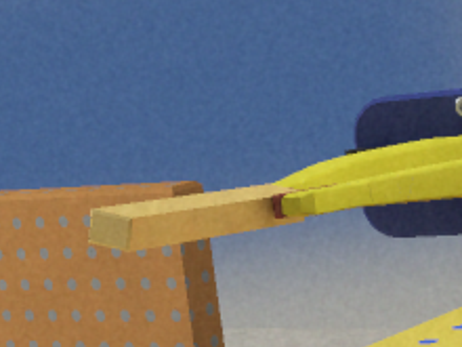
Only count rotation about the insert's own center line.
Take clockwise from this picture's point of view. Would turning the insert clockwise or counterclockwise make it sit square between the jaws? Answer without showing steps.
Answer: counterclockwise
